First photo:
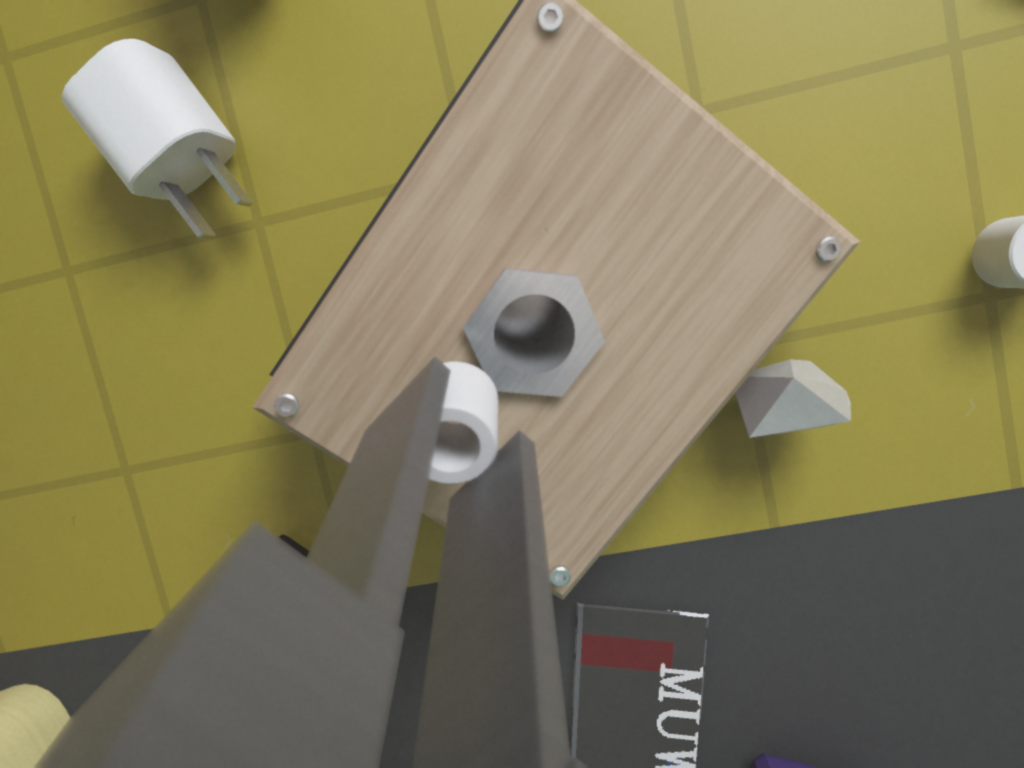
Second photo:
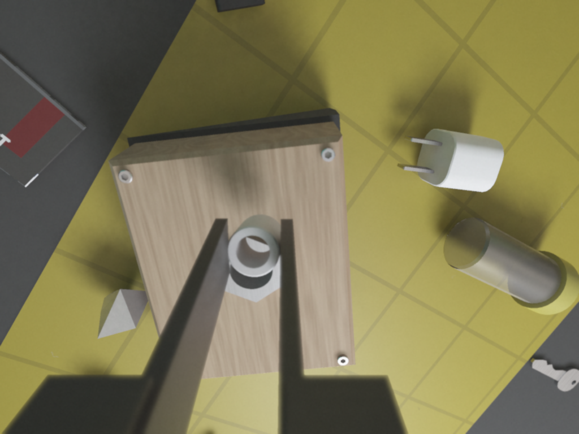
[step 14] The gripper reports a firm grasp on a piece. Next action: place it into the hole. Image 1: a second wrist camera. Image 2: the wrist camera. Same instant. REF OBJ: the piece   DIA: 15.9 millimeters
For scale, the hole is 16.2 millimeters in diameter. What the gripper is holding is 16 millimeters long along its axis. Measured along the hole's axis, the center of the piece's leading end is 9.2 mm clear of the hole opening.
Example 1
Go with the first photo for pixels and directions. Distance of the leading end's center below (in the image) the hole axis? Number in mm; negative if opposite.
10

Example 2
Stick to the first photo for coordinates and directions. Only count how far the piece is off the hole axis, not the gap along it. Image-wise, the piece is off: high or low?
Low

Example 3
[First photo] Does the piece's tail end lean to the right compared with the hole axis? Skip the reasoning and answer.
no

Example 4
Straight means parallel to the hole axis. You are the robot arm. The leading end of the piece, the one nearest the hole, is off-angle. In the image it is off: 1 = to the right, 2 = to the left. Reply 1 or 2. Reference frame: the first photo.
1

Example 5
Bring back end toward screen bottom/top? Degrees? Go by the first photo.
Toward screen top, 11°

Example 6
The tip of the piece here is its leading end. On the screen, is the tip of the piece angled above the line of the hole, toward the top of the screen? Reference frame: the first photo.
Yes
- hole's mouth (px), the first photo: (534, 334)
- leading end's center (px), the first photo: (455, 400)
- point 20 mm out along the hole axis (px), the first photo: (545, 360)
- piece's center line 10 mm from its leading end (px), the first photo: (452, 427)
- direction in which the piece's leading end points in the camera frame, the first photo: [-0.01, -0.46, 0.89]
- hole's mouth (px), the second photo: (251, 270)
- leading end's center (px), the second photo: (261, 237)
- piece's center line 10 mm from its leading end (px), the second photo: (256, 246)
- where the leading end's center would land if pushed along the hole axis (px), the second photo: (262, 226)
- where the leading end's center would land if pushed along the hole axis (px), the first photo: (456, 386)

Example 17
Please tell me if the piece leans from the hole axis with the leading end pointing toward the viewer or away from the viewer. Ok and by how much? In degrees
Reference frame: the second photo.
9 deg away
